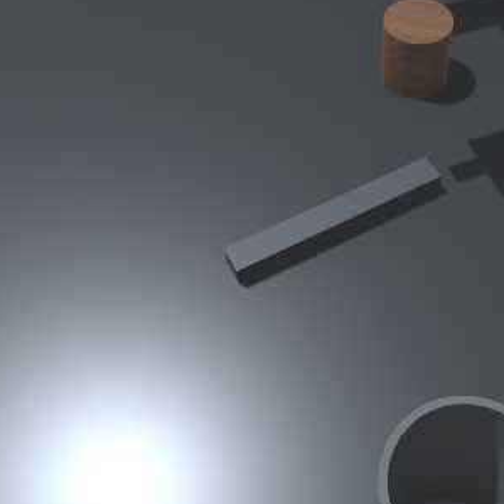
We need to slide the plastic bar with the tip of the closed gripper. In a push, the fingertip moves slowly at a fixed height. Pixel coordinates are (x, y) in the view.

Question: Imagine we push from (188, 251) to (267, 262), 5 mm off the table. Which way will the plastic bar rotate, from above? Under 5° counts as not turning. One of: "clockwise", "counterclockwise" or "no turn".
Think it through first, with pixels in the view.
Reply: In the view, it goes mostly right.
The center of mass is at (336, 218).
The push's line passes below the center of mass.
Pushing right, below the center of mass, turns it counterclockwise.
Answer: counterclockwise
